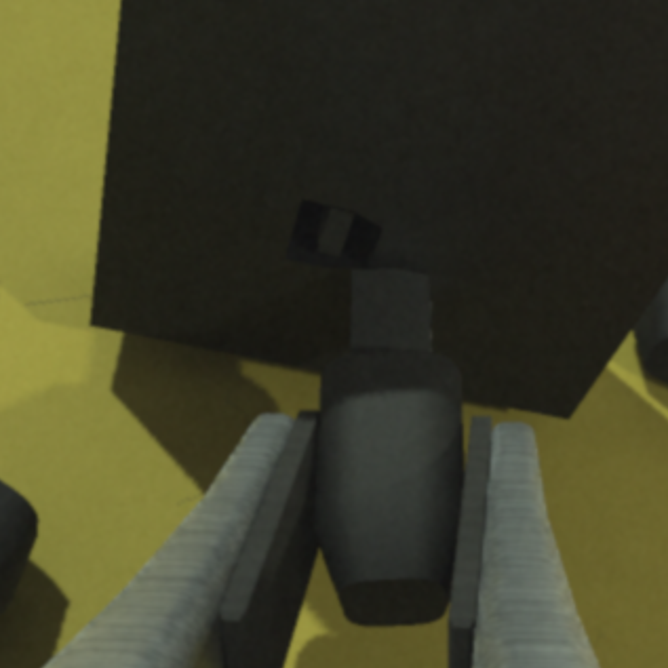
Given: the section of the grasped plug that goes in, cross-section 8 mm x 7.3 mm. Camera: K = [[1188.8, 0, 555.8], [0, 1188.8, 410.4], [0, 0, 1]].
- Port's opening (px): [334, 239]
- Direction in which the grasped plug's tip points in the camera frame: [-0.08, -0.84, 0.54]
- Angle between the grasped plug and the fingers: 30°
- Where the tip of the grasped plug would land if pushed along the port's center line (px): [393, 289]
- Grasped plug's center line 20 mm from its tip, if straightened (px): [380, 463]
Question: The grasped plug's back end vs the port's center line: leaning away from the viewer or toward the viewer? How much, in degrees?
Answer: 1° away
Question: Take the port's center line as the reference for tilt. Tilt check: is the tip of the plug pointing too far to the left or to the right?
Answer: left
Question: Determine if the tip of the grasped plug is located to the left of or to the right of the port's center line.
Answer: Right
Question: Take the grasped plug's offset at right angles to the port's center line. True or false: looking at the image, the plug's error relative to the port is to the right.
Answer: True
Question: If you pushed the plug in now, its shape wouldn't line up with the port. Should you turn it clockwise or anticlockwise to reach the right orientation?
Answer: Turn it clockwise.
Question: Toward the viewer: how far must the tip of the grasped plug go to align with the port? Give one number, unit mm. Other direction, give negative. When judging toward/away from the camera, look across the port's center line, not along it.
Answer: 6.5
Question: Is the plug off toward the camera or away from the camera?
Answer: away from the camera
